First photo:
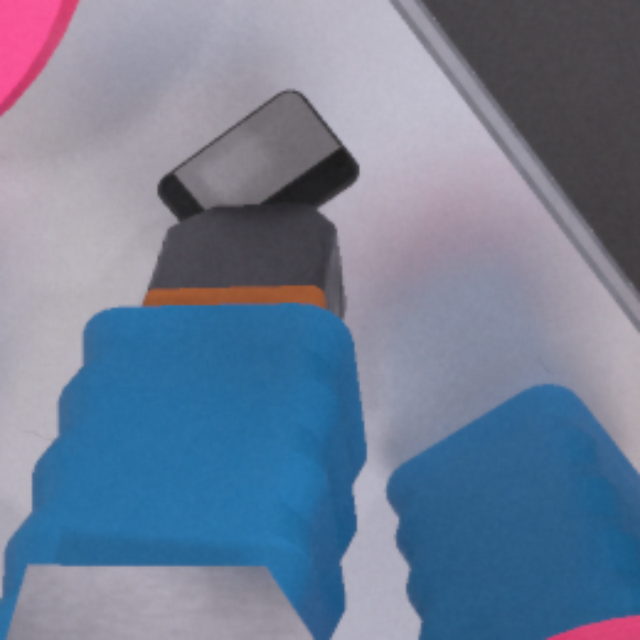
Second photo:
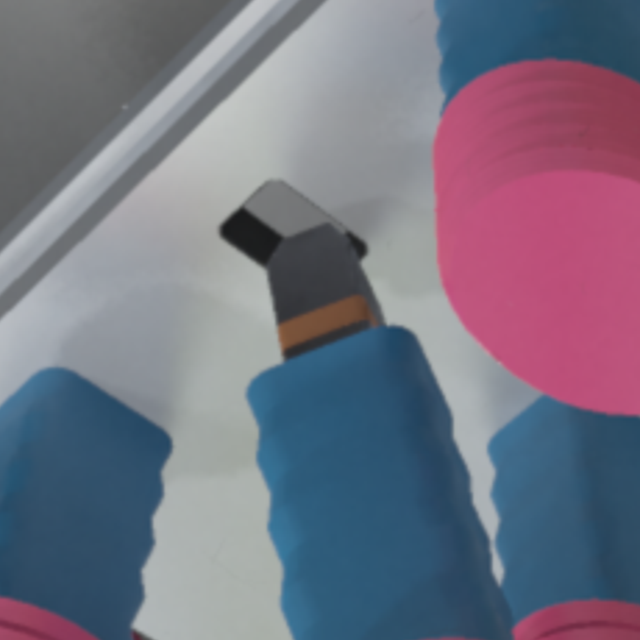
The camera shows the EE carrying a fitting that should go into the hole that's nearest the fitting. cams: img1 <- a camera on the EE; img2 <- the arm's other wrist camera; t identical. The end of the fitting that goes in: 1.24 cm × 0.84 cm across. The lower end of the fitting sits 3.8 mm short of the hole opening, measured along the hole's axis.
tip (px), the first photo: [264, 233]
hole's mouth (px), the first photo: [257, 180]
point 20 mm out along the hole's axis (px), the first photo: [272, 302]
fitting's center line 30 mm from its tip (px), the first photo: [196, 513]
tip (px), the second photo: [317, 256]
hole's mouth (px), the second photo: [293, 240]
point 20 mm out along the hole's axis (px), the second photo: [280, 374]
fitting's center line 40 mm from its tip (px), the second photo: [403, 621]
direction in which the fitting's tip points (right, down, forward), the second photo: [-0.25, -0.57, 0.78]
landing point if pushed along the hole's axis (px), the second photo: [319, 233]
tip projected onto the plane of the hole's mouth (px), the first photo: [262, 212]
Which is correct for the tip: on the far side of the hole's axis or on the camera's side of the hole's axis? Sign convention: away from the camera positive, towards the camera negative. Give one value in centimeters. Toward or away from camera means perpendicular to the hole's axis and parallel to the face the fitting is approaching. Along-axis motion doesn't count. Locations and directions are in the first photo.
0.27
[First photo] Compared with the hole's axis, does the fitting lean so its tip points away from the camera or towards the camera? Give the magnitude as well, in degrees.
towards, 9°
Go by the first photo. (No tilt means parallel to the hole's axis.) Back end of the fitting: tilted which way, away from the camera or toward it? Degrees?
Away from the camera, 9°
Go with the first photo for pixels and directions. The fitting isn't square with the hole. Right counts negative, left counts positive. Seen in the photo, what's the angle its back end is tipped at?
12°
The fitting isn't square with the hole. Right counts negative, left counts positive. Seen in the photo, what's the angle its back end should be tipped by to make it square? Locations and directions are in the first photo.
-12°
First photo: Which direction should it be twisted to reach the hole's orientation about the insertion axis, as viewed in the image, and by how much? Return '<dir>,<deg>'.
counterclockwise,29
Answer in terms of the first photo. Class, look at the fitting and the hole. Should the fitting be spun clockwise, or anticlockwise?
anticlockwise
